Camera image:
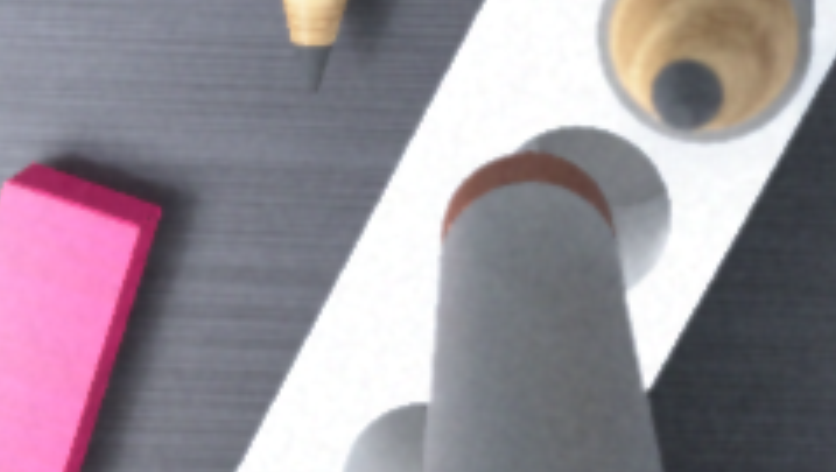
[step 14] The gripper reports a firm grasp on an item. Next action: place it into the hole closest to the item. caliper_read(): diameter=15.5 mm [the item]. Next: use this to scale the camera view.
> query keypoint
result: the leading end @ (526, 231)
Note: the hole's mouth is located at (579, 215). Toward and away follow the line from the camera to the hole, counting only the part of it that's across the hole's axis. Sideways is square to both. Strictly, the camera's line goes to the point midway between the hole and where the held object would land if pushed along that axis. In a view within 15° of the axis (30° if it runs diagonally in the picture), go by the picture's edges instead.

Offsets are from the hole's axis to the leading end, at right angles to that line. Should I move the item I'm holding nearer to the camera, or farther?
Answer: I should move it farther.

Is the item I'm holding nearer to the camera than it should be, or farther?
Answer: It's nearer than it should be.

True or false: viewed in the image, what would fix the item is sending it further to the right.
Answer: True

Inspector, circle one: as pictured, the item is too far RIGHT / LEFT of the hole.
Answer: Left
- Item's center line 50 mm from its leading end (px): (540, 454)
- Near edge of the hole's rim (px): (616, 133)
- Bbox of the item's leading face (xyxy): [451, 159, 601, 302]
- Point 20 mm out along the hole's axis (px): (552, 279)
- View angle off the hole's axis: 18 degrees
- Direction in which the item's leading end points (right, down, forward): [-0.11, -0.18, 0.98]
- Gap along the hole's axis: 15.8 mm
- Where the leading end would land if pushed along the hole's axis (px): (549, 184)
